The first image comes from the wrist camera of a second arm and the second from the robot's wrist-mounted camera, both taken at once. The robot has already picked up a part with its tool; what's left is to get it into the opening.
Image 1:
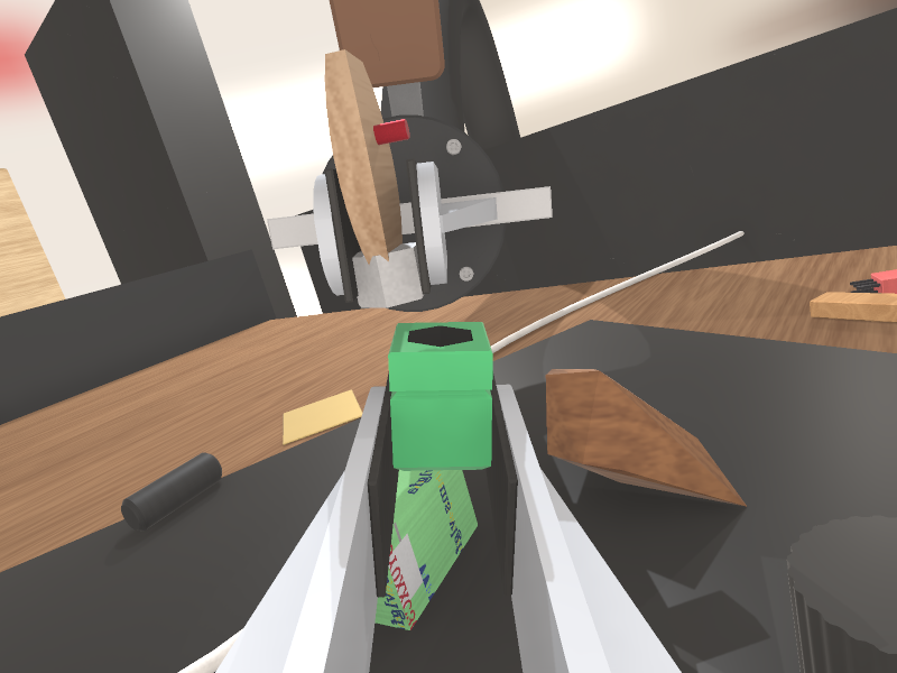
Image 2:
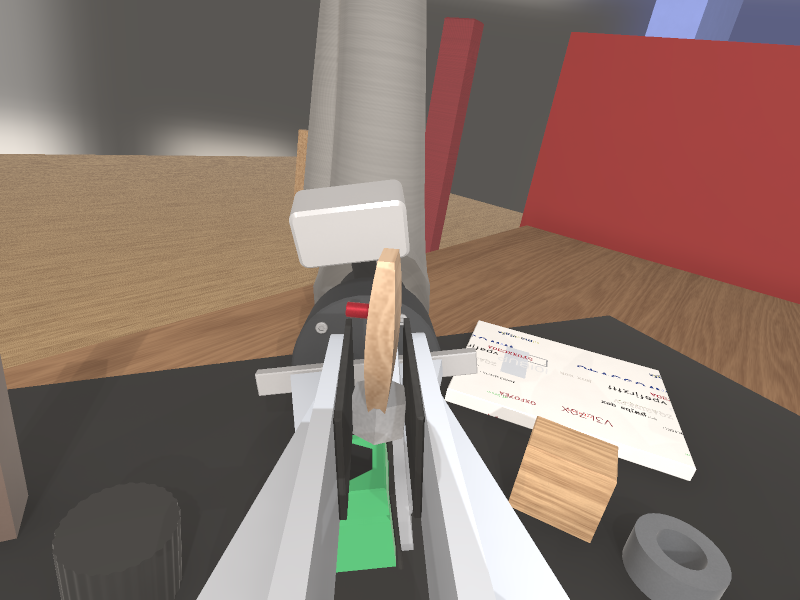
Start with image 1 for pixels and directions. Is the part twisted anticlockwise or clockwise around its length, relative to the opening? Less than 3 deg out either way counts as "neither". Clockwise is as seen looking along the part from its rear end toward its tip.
Clockwise

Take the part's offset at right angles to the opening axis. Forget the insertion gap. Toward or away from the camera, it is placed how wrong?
Too much toward the camera

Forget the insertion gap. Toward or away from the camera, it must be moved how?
Away from the camera

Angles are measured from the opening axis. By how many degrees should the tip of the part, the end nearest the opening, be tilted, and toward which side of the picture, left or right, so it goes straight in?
9° to the left

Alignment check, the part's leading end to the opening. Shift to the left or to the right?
Right

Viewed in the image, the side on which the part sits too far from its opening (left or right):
Left
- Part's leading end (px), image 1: (394, 298)
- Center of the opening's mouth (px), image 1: (440, 335)
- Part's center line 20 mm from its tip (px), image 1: (371, 187)
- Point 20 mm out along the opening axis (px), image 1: (438, 228)
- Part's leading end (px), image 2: (378, 427)
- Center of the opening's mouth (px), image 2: (346, 461)
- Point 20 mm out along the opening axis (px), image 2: (334, 386)
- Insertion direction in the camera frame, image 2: [0.10, 0.93, 0.35]
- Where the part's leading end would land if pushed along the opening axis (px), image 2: (381, 454)
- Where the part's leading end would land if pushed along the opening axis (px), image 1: (396, 338)
